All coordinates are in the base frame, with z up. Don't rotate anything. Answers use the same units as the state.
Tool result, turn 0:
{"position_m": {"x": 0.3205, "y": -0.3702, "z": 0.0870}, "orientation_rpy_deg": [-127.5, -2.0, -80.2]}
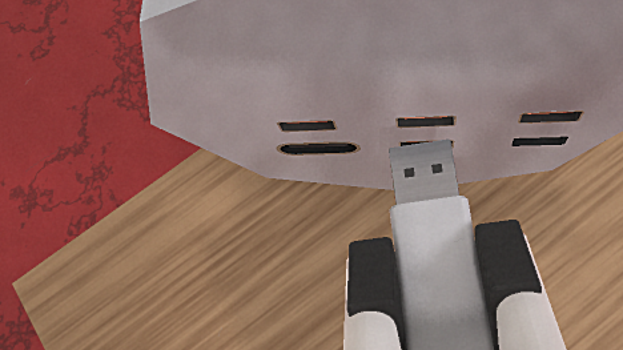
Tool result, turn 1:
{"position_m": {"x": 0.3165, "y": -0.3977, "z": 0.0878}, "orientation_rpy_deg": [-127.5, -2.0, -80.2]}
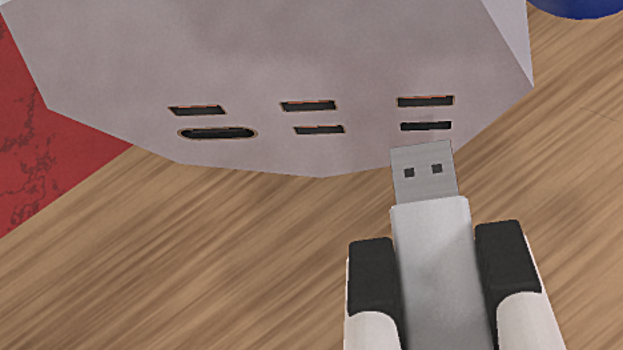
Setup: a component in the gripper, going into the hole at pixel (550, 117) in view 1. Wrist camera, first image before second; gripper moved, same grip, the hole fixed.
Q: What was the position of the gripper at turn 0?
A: {"x": 0.3205, "y": -0.3702, "z": 0.0870}
